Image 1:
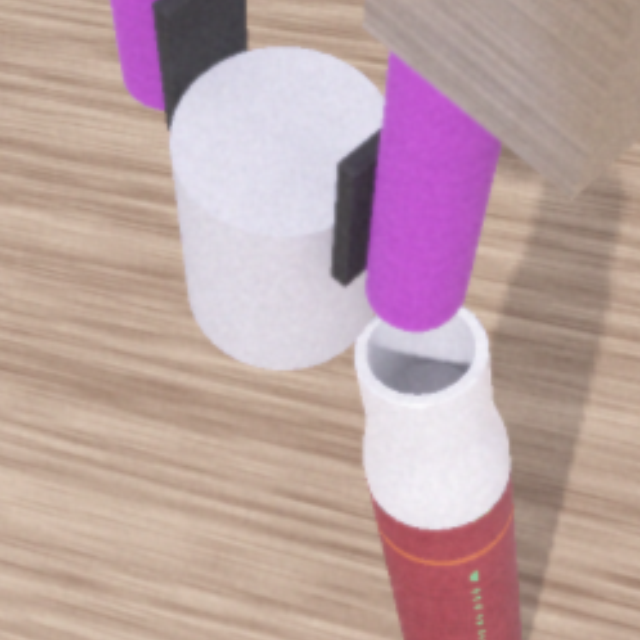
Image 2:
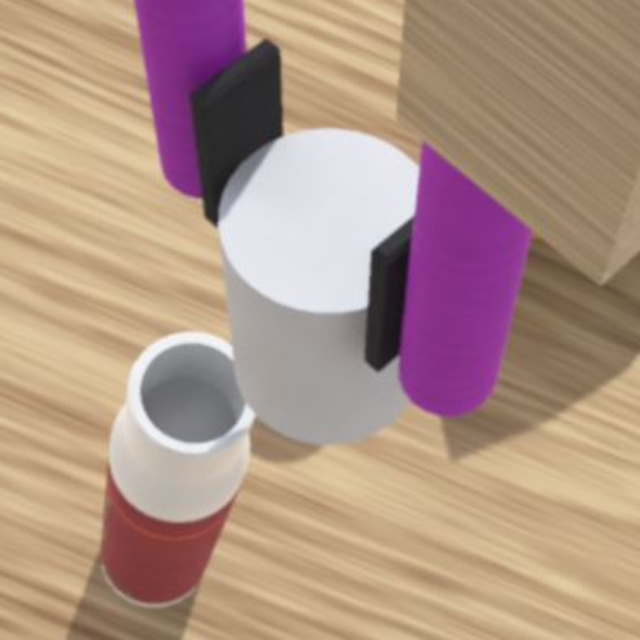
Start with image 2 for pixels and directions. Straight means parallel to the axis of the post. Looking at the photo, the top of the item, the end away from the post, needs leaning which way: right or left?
right

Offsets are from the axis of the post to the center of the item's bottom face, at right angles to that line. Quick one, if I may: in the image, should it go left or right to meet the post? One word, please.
left

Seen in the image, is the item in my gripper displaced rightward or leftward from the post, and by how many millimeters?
Rightward, 13.6 mm

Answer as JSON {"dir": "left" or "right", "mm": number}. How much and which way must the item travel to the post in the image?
{"dir": "left", "mm": 13.6}

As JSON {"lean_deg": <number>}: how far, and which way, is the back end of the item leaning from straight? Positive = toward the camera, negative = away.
{"lean_deg": -6}

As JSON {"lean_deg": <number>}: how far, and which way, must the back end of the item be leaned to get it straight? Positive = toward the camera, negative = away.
{"lean_deg": 6}

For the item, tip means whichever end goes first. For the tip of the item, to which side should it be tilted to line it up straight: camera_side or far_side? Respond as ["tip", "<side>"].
["tip", "far_side"]
